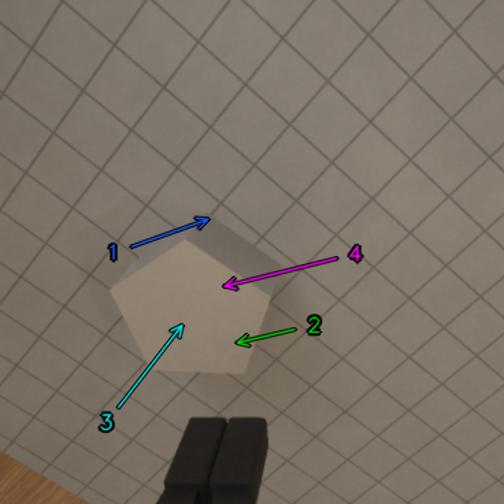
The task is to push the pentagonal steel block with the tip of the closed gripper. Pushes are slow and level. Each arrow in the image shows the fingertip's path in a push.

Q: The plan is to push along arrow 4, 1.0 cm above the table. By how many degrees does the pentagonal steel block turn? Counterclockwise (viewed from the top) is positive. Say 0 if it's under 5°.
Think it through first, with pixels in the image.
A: The push goes from (337, 258) to (224, 286).
In the image, it goes mostly left.
The center of mass is at (202, 298). Projected to the push's height, it's at (206, 290).
The push's line passes through the center of mass.
Pushing left, through the center of mass, slides it with almost no turn.
Answer: 0
